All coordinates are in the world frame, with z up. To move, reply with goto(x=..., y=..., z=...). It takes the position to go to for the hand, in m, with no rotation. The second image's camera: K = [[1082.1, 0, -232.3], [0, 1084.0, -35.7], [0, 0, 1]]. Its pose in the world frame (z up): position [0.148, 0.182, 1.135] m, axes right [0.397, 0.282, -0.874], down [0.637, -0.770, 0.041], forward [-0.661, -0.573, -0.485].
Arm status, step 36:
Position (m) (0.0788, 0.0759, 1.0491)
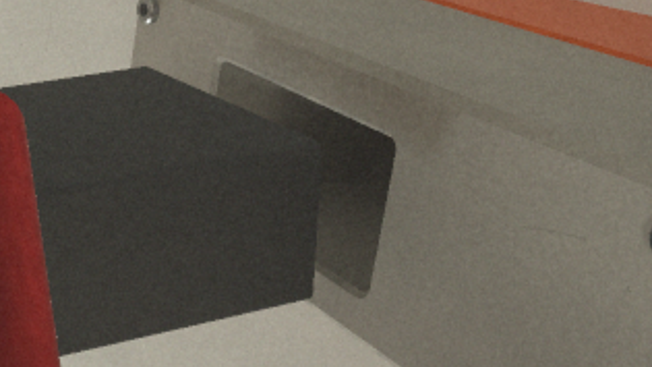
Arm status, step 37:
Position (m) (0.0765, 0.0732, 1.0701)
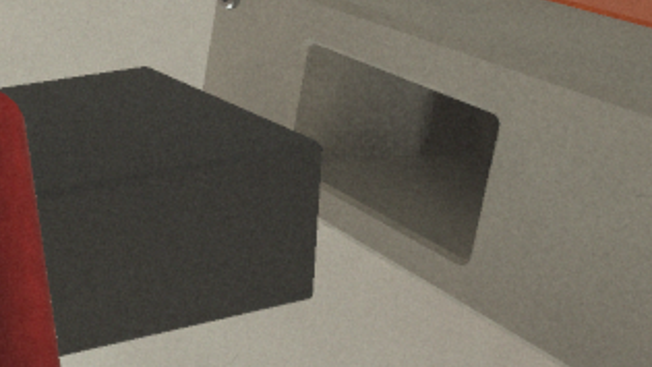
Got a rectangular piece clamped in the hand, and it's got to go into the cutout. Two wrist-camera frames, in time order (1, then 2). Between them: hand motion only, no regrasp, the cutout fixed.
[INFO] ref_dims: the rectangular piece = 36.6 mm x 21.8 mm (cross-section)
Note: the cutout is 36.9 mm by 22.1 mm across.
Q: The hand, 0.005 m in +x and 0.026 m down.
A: goto(x=0.0815, y=0.0732, z=1.0441)
